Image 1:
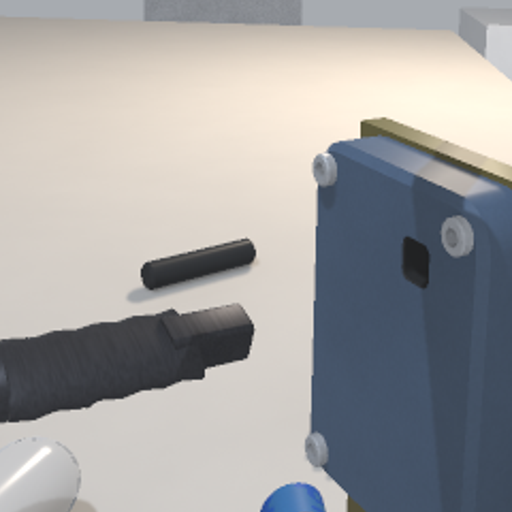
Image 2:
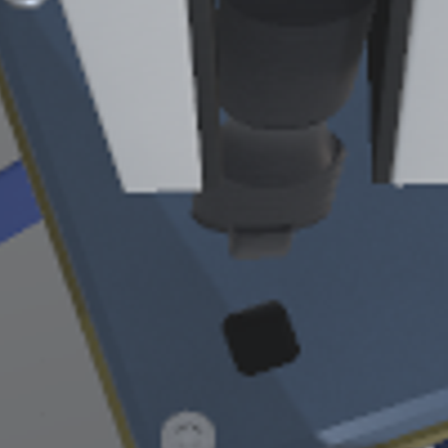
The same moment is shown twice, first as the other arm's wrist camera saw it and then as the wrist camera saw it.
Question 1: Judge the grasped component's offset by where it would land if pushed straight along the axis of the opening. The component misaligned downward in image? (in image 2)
No
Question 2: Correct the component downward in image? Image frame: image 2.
Yes
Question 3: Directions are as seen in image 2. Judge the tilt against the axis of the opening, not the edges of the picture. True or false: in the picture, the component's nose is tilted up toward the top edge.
True
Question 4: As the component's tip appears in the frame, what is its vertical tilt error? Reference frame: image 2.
Tip tilted up
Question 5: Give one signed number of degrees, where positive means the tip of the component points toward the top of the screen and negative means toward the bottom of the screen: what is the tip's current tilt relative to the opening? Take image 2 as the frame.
3.2
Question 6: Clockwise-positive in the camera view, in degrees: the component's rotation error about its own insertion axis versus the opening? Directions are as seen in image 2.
15.8°
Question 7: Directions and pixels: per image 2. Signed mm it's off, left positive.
0.8 mm
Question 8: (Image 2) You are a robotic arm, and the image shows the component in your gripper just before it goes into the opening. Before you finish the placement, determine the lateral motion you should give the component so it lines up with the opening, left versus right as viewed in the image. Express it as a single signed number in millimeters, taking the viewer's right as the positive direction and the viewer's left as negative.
+0.8 mm
